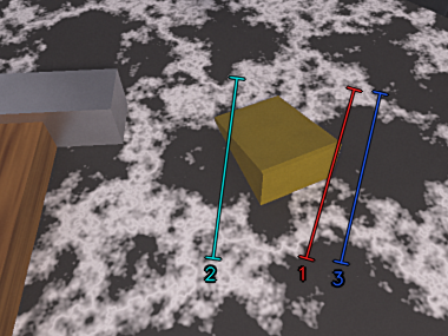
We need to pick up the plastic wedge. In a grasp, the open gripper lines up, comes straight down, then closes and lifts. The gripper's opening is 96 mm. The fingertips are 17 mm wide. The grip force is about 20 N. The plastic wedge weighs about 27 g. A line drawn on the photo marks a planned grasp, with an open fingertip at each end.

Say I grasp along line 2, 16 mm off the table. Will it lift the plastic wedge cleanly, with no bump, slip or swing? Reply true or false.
false
